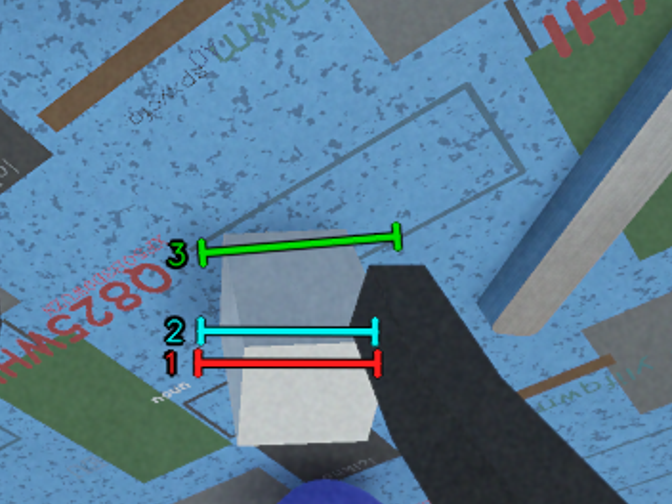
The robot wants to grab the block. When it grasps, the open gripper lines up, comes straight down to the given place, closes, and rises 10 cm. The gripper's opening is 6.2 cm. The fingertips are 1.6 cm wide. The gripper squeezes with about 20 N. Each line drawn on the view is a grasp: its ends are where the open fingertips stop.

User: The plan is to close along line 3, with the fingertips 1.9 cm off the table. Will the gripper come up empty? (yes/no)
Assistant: yes
